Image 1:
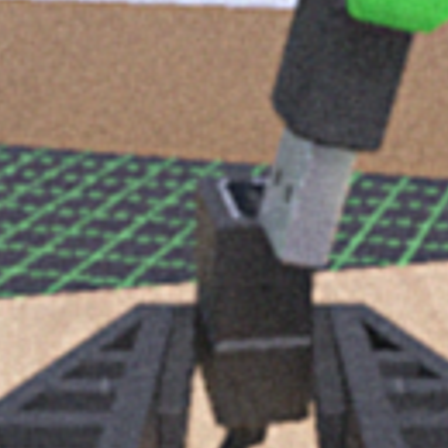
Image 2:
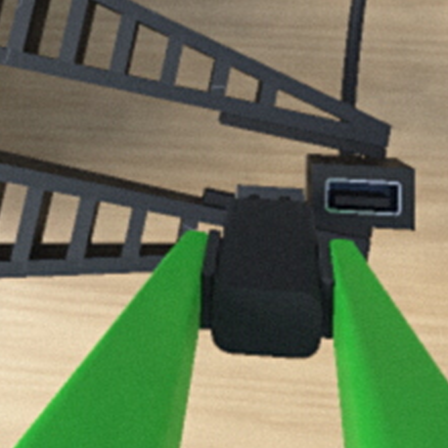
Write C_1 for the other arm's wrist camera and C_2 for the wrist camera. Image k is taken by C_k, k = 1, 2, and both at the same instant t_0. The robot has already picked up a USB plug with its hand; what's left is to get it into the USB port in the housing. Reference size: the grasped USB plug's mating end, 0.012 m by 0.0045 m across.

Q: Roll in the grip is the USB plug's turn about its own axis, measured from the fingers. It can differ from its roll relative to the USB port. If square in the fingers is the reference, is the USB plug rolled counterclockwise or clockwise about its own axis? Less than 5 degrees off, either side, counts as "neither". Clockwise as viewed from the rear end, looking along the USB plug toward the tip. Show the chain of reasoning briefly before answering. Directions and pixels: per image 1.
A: Across its tip, its midline runs from (268, 238) to (311, 247)
Square in the fingers, that would run from (268, 238) to (311, 247)
So it's rolled about 0°
Answer: neither
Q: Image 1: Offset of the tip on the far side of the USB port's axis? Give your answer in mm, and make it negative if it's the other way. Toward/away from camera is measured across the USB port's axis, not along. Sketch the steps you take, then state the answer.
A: Tip at (289, 243), USB port at (252, 198)
Gap along the axis ≈ 0.7 mm
Pushed straight in, it lands at (289, 249)
Its miss has a component of 50.3 px to the near side
Scale that way ≈ 3.12 px/mm
Offset = 50.3 / 3.12 = 16.1 mm
Answer: -16.1
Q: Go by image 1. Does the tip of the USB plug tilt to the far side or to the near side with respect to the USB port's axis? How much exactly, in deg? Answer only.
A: 2 degrees to the near side
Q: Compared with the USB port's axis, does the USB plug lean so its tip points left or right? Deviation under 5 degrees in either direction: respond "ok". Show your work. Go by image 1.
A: Tip at (289, 243)
20 mm back along its center line: (345, 48)
If it were straight, that would be at (295, 42)
The difference has a component of 50.2 px right
At about 10.65 px/mm, that's 50.2 / 10.65 = 4.7 mm
Its rear end leans asin(4.7 / 20) = 14° that way, so its tip points left
Answer: Left
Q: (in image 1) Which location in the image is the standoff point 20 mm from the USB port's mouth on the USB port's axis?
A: (254, 18)
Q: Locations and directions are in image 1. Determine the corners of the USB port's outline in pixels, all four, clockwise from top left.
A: (221, 182), (264, 180), (285, 215), (238, 217)
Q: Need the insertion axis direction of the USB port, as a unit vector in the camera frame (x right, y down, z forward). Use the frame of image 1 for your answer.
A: [-0.01, 0.94, 0.33]
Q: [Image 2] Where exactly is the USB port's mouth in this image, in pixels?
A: (363, 196)
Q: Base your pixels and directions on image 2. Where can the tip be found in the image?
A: (269, 197)
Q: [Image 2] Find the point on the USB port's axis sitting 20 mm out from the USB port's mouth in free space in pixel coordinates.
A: (377, 213)
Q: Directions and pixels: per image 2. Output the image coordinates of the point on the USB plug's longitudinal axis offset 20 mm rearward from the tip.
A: (268, 244)
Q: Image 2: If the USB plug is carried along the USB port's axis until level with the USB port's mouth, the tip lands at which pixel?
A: (269, 197)
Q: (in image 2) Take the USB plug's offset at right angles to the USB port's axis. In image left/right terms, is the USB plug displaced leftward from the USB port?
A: Yes
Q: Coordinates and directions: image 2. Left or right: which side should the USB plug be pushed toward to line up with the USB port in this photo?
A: right
